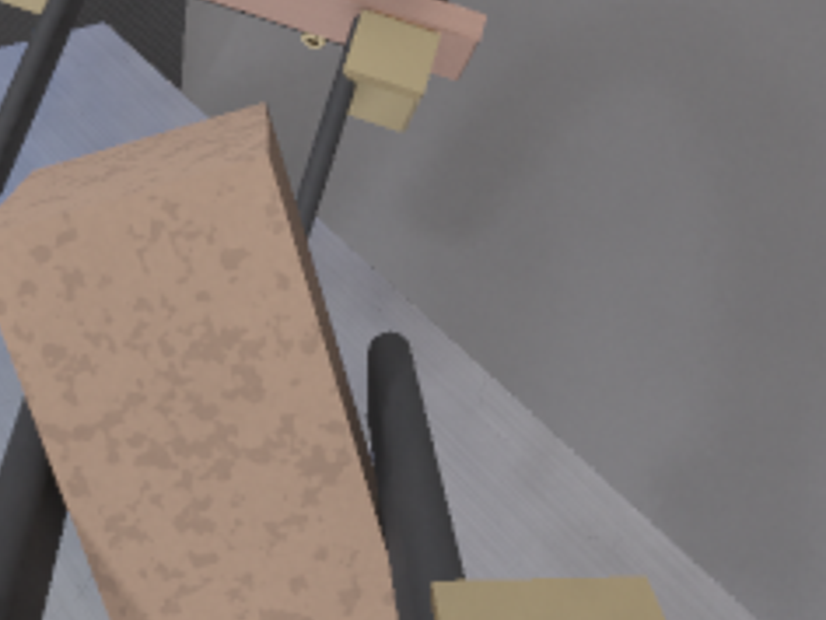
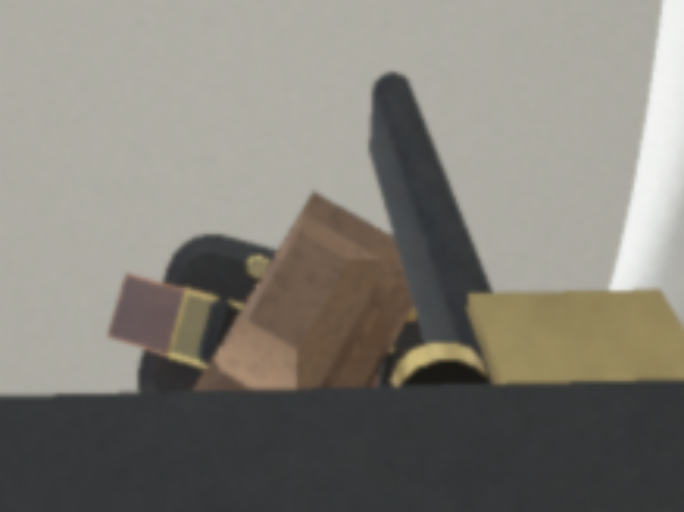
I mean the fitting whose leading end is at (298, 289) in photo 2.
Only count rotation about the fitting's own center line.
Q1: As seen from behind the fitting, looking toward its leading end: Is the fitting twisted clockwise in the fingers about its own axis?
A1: no
